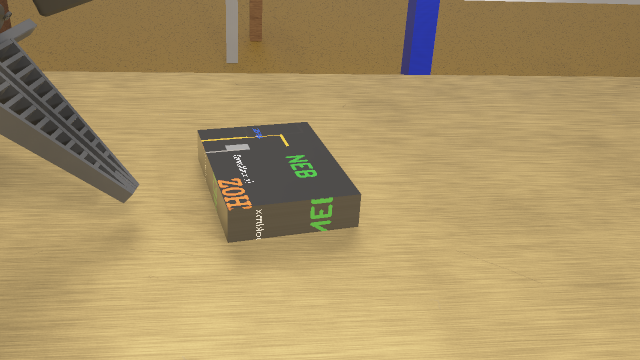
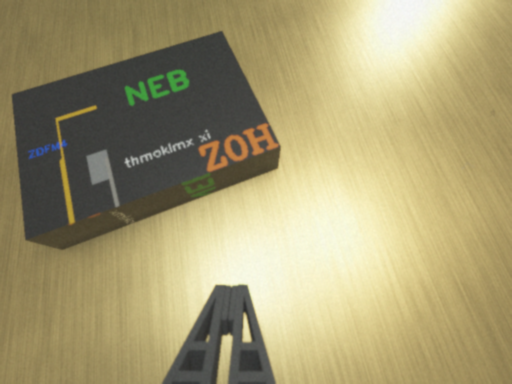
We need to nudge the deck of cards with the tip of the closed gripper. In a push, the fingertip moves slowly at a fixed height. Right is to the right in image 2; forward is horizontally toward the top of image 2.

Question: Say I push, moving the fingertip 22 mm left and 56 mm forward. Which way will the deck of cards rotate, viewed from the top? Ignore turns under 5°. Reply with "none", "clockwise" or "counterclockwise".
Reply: counterclockwise

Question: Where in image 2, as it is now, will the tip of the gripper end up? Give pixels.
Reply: [184, 150]

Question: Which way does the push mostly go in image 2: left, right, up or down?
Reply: up

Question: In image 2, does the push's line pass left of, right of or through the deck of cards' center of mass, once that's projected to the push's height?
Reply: Right of it
